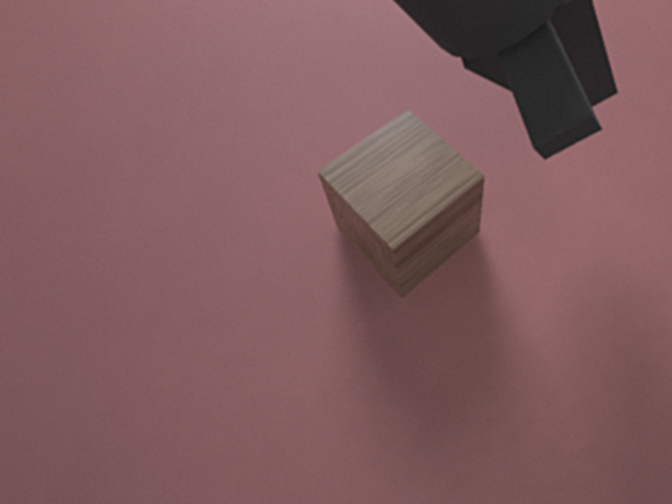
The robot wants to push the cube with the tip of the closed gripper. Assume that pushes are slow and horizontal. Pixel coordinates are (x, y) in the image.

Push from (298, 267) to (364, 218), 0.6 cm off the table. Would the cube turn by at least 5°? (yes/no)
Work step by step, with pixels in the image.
In the image, it goes mostly right.
The center of mass is at (404, 203). Projected to the push's height, it's at (407, 221).
The push's line passes above the center of mass.
Pushing right, above the center of mass, turns it clockwise.
Answer: yes
